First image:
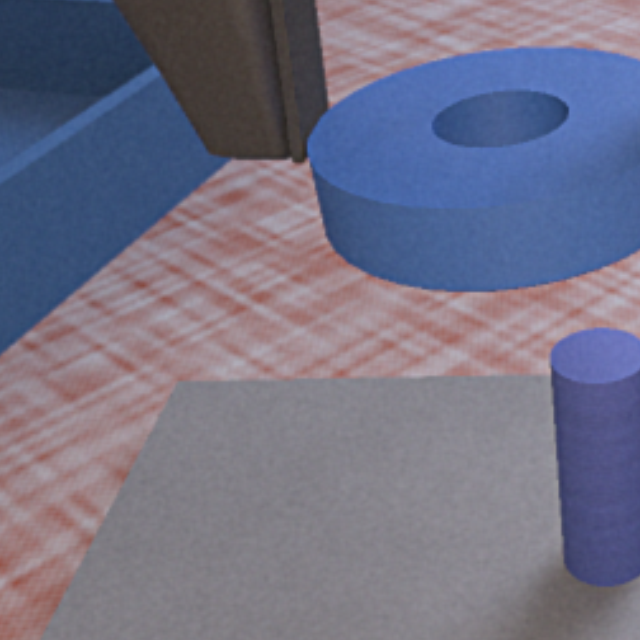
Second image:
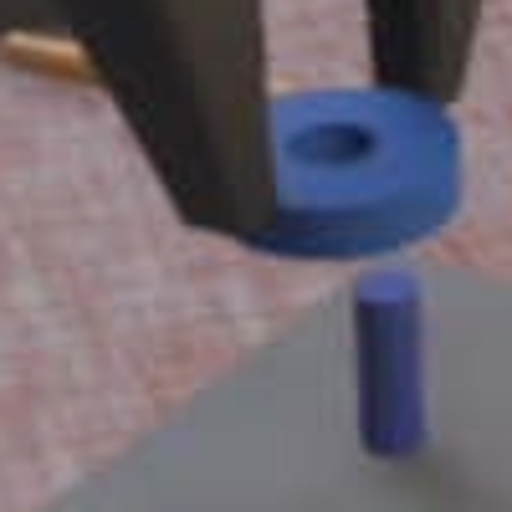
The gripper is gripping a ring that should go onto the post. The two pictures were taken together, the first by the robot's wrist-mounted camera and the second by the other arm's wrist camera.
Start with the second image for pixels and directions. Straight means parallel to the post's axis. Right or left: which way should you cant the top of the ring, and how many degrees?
Right, 1.7 degrees

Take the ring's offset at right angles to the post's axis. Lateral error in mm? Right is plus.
-4.8 mm

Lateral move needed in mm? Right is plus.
4.8 mm

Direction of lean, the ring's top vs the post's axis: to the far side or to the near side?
near side

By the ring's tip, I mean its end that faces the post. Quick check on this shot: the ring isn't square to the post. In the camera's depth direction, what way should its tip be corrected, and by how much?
Toward the camera, 2.7°

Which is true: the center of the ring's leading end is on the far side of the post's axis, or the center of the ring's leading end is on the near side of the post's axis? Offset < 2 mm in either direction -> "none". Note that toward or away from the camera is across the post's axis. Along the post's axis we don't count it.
near side

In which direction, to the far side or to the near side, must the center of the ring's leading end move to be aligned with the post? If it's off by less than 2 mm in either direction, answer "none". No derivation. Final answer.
far side
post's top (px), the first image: x=598, y=354
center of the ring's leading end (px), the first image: x=512, y=196
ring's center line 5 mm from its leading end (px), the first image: x=502, y=132
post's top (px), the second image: x=386, y=285
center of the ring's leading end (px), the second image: x=335, y=198
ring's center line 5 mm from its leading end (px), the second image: x=332, y=154
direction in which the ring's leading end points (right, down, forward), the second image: [0.04, 0.80, 0.60]
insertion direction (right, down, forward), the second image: [0.01, 0.83, 0.56]
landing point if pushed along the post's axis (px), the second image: x=341, y=303
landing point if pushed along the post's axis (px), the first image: x=523, y=341

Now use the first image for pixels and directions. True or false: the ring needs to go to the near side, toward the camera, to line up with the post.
True

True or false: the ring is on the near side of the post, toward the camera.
False

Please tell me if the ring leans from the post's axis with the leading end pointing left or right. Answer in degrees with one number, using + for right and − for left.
+3.2

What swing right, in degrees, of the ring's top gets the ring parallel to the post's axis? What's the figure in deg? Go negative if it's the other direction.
+3.2
